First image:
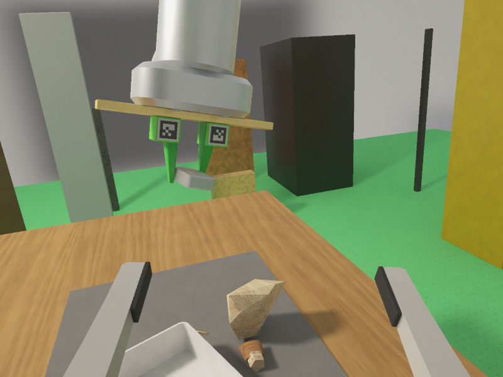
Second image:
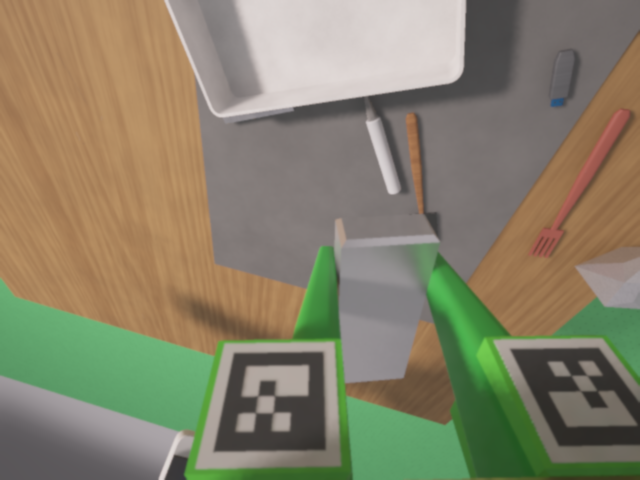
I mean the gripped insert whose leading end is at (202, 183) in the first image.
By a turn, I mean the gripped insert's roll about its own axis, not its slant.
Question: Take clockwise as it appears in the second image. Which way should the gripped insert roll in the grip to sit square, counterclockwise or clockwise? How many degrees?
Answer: clockwise, 4 degrees
